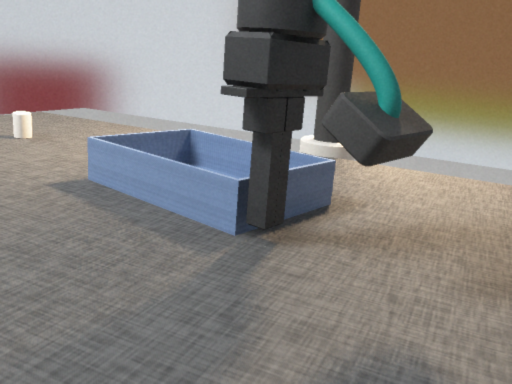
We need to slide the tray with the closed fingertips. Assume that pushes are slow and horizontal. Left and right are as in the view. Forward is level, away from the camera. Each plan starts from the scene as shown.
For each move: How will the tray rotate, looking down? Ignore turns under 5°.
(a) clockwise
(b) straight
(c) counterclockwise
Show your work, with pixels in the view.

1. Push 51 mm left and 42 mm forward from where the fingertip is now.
Center of mass: (207, 178)
Path: (264, 224) to (206, 204)
Looking along the push, its line passes 62 mm left of the center of mass.
Pushing on the left turns it clockwise.
Answer: a

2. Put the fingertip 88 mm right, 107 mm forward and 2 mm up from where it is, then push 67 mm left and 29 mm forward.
Center of mass: (207, 178)
Path: (349, 193) to (282, 181)
Looking along the push, its line passes 39 mm right of the center of mass.
Pushing on the right turns it counterclockwise.
Answer: c

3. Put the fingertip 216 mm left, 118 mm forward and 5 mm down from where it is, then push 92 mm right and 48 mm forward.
Center of mass: (207, 178)
Path: (52, 176) to (151, 172)
Looking along the push, its line passes 65 mm left of the center of mass.
Pushing on the left turns it clockwise.
Answer: a

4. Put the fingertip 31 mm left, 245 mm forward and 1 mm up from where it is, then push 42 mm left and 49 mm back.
Center of mass: (207, 178)
Path: (237, 158) to (200, 164)
Looking along the push, its line passes 55 mm right of the center of mass.
Pushing on the right turns it counterclockwise.
Answer: c

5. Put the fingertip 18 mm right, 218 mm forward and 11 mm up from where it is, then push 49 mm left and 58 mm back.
Center of mass: (207, 178)
Path: (277, 158) to (235, 165)
Looking along the push, its line passes 1 mm right of the center of mass.
That leaves almost no lever to turn it.
Answer: b

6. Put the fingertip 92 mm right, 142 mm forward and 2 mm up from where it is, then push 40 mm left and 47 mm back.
Center of mass: (207, 178)
Path: (347, 185) to (315, 194)
Looking along the push, its line passes 105 mm left of the center of mass.
Pushing on the left turns it clockwise.
Answer: a
